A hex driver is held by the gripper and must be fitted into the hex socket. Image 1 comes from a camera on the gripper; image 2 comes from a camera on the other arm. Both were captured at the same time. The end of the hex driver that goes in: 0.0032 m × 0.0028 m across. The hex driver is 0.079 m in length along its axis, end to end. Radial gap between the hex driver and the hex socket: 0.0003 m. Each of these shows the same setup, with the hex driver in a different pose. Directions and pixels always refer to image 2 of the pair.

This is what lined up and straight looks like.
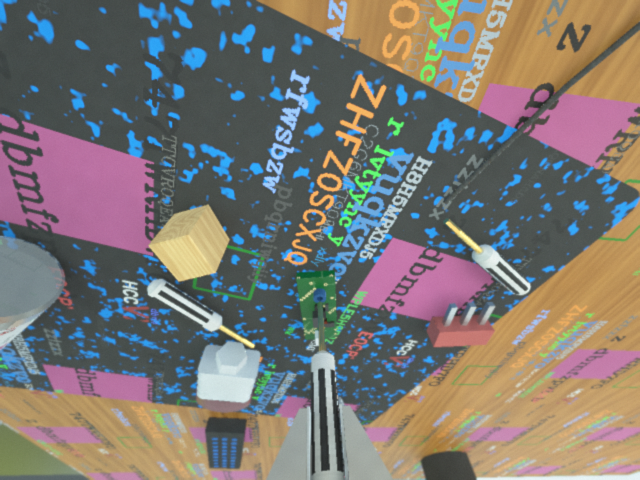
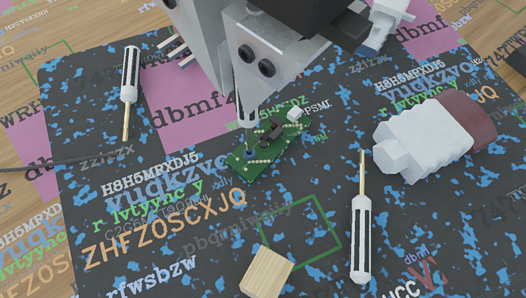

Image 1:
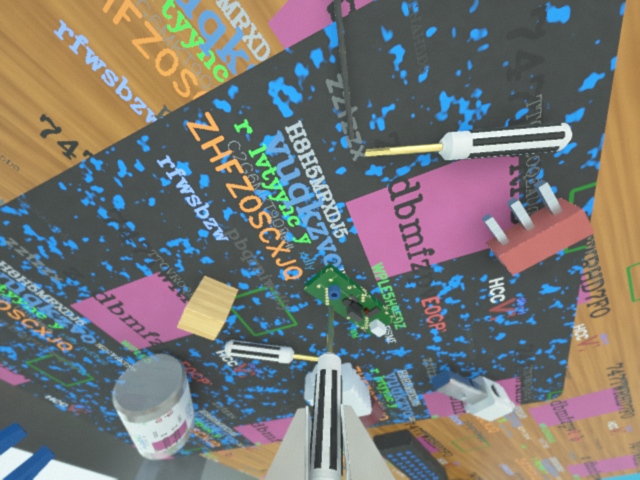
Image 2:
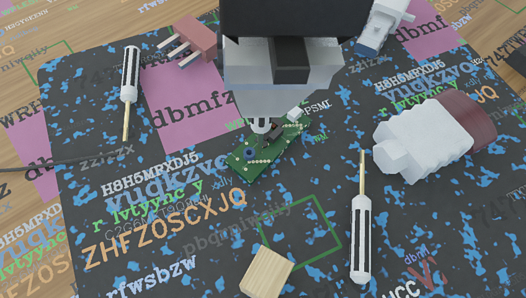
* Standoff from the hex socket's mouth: 2.5 mm

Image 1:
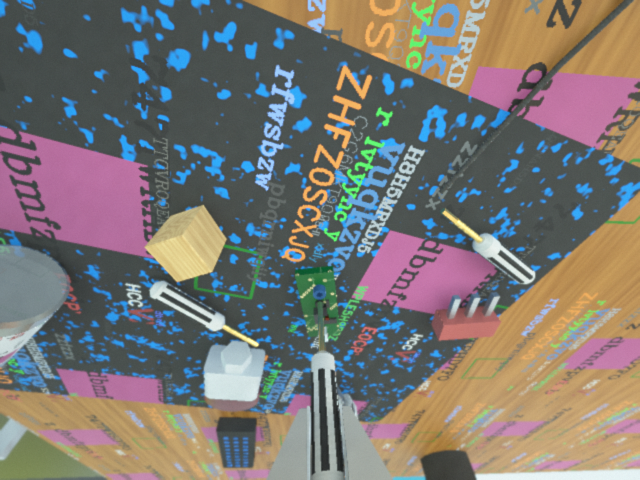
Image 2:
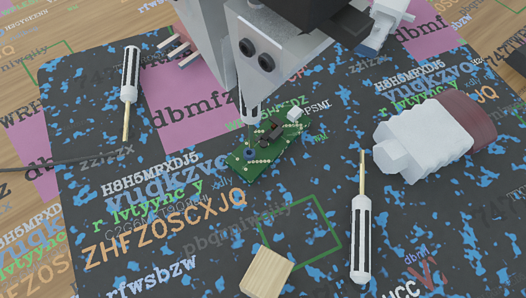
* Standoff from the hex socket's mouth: 4.1 mm

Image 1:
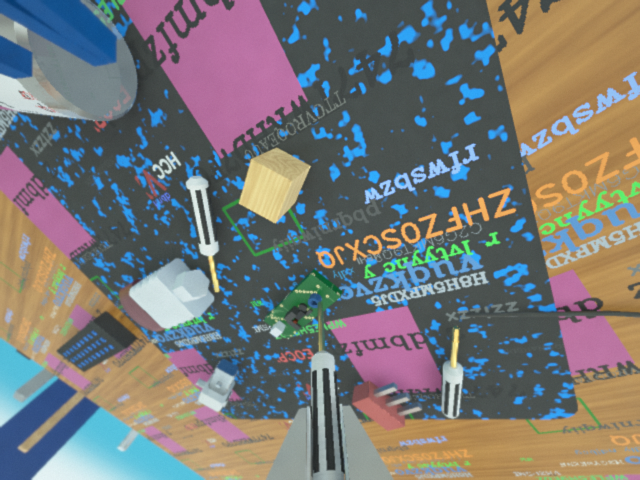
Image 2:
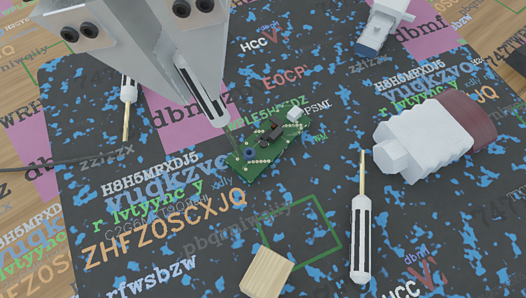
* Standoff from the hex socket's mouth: 2.6 mm
